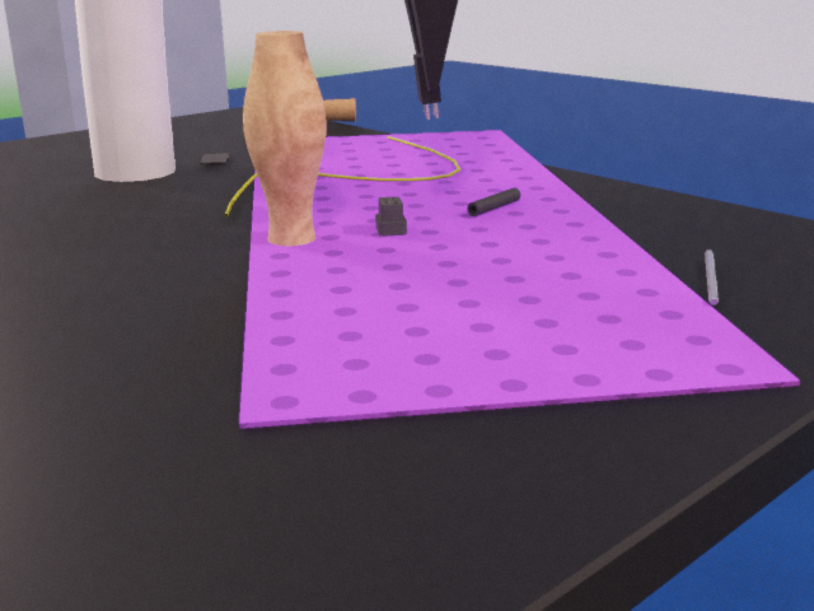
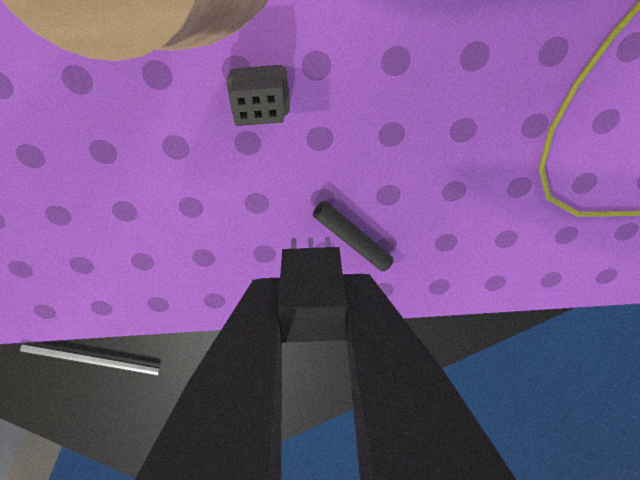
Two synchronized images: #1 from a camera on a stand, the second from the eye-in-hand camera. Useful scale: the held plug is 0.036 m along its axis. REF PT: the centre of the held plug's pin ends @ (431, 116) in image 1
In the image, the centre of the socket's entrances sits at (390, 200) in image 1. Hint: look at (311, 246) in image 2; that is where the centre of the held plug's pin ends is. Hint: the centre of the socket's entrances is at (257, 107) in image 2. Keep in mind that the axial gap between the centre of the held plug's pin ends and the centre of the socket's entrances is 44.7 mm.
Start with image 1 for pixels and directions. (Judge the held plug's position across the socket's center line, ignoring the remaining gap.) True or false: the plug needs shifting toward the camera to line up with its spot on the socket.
True
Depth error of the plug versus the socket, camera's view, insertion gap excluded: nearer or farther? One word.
farther
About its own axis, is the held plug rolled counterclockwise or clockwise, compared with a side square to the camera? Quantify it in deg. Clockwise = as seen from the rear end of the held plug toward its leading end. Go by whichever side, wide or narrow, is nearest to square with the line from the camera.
Unclear from this view: somewhere between 2° counterclockwise and 32° counterclockwise. A closer look or another angle would help.
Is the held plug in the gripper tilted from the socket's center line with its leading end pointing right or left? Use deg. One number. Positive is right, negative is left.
+7
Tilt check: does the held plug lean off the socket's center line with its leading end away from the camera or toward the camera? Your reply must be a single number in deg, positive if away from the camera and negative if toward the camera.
+1
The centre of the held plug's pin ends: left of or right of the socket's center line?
Right
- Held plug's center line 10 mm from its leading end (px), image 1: (429, 99)
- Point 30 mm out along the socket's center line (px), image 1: (389, 149)
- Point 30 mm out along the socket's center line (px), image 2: (251, 147)
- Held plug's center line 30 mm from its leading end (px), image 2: (312, 309)
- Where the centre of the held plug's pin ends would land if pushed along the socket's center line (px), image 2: (307, 173)
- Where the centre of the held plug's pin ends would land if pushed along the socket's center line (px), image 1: (432, 191)
